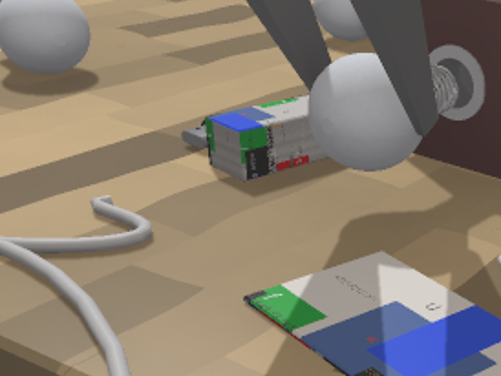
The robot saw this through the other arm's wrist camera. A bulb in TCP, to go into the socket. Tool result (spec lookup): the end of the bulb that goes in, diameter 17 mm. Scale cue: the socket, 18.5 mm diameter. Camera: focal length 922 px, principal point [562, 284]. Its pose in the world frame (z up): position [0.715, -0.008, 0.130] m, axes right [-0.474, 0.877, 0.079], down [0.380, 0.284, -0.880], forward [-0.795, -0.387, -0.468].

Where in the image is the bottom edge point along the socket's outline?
[461, 107]
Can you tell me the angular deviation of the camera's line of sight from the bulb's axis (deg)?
39.4
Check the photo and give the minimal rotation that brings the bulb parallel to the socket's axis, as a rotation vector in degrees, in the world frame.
[0, 0, 0]
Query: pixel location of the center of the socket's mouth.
[452, 83]
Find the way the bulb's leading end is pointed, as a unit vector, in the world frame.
[-1.00, 0.03, 0.00]
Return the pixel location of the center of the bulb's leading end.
[440, 87]
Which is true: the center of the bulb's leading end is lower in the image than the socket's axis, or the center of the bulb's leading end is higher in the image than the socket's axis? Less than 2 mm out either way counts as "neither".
neither
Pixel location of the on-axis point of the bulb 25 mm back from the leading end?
[395, 103]
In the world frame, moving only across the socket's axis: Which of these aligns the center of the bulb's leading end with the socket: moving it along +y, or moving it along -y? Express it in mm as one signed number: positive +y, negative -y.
-0.1
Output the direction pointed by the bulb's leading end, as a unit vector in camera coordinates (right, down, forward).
[0.50, -0.37, 0.78]
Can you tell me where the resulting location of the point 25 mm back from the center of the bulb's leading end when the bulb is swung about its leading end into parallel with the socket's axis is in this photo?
[395, 103]
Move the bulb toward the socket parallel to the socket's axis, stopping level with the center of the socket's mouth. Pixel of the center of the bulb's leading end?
[453, 83]
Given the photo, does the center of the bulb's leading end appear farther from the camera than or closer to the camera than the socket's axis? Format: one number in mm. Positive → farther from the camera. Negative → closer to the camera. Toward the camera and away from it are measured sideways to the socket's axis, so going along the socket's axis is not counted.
-0.1
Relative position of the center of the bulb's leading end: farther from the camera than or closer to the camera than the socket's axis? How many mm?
0.1 mm closer
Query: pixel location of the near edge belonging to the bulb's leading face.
[456, 82]
